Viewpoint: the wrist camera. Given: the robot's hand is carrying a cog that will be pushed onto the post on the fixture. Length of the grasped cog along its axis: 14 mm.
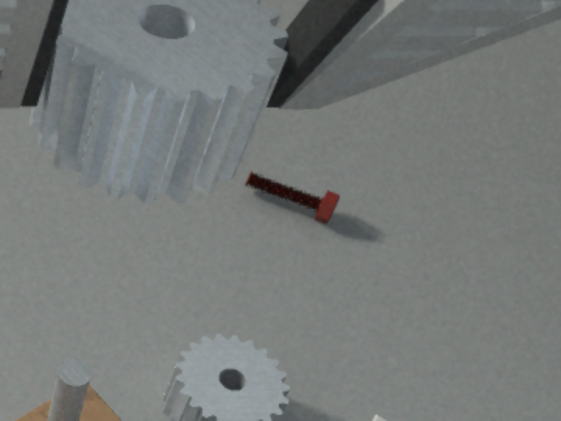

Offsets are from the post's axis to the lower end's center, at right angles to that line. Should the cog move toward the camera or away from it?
away
